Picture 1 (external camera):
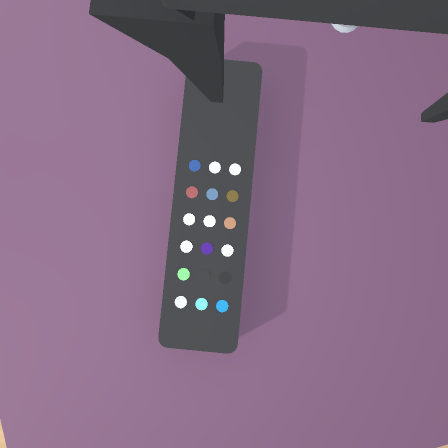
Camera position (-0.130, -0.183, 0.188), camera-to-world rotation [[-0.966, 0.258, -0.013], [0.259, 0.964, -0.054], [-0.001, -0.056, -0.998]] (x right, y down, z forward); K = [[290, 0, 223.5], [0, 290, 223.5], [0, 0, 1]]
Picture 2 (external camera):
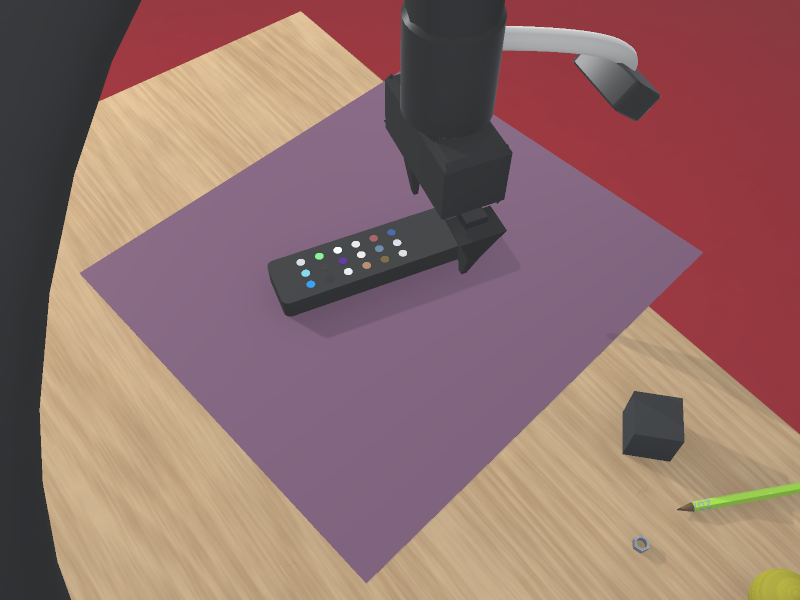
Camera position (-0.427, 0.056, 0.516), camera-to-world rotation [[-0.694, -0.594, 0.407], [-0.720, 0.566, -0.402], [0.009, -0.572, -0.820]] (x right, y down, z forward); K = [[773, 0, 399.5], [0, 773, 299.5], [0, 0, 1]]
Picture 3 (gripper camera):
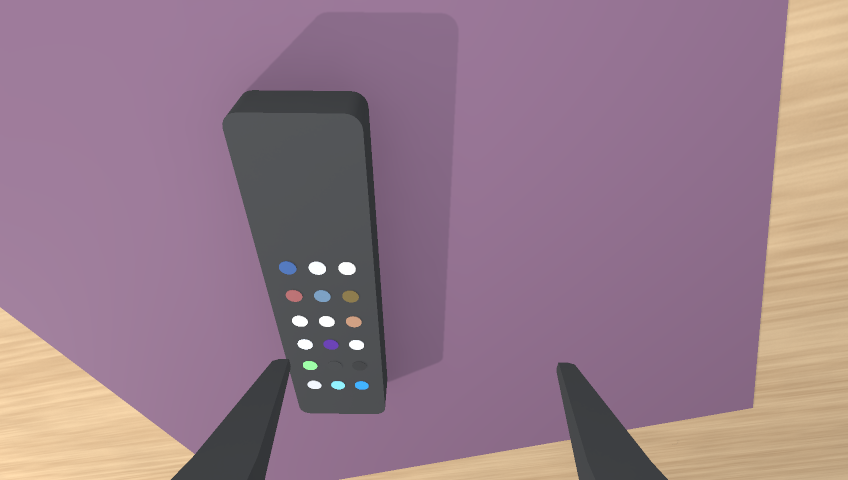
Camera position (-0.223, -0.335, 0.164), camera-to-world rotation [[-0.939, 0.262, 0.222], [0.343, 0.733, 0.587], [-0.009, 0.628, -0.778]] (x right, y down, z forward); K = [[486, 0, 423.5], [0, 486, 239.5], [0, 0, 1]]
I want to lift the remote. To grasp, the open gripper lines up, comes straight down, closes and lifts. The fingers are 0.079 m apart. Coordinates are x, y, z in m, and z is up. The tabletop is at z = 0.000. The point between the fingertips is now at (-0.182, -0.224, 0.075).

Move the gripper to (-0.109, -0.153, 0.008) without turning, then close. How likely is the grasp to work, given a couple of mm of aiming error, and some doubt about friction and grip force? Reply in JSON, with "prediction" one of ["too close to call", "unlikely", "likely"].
{"prediction": "likely"}

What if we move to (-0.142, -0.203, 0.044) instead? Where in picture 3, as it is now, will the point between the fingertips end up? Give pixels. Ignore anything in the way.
(346, 351)

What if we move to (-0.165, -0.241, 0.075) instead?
(349, 340)
